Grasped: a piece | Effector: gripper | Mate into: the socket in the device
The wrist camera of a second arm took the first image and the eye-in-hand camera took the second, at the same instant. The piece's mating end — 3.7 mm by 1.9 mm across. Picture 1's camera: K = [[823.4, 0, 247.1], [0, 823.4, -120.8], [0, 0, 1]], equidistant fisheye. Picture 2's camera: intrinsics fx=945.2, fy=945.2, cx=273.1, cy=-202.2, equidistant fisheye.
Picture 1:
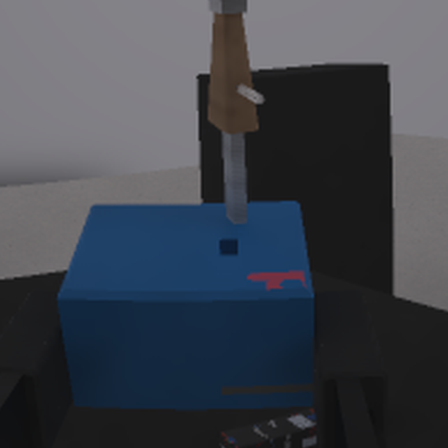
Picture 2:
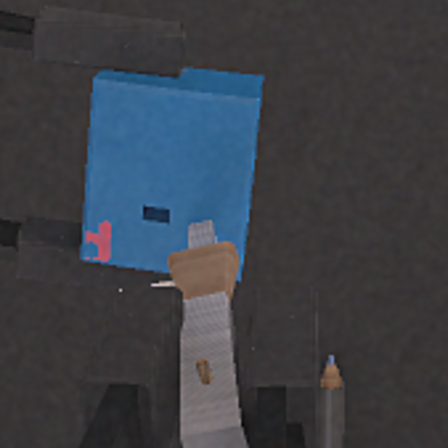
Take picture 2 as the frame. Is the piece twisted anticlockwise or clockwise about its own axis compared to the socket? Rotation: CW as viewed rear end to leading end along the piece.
Anticlockwise

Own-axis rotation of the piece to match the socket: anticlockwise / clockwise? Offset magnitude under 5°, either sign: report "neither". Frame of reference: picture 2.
Clockwise

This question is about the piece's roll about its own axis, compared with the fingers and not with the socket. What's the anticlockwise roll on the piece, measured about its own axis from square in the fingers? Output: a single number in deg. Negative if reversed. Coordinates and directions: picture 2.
+11

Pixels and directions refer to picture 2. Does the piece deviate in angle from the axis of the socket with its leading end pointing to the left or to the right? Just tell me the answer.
Left

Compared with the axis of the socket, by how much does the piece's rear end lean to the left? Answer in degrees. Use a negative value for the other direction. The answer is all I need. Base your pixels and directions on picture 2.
-6
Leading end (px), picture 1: [236, 219]
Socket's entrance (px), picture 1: [228, 247]
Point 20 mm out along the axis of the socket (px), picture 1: [222, 104]
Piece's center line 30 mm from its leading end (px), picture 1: [227, 3]
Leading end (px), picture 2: [201, 227]
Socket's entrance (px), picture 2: [156, 214]
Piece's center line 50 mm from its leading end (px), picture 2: [211, 391]
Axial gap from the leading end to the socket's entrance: 0.3 mm
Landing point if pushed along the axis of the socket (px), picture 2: [201, 227]
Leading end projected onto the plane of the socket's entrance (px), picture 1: [236, 221]

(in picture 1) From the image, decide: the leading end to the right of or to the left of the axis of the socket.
Right

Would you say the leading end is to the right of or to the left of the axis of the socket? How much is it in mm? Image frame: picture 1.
Right, 1.3 mm
